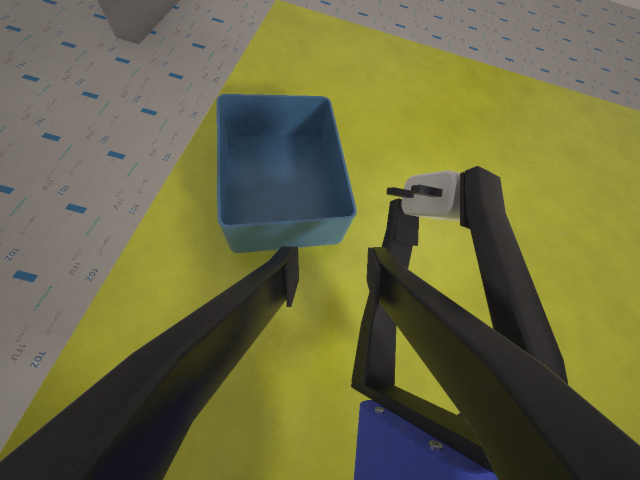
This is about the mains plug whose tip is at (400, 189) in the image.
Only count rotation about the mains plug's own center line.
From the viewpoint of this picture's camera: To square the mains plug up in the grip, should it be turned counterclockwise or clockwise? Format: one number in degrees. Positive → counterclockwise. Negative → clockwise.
+17
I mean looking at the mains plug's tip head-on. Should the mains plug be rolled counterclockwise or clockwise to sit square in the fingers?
Counterclockwise
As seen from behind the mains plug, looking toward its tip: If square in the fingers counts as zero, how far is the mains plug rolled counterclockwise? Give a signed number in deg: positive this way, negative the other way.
+17
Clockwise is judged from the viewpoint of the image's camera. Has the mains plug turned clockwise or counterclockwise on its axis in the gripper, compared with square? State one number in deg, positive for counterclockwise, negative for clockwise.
-17
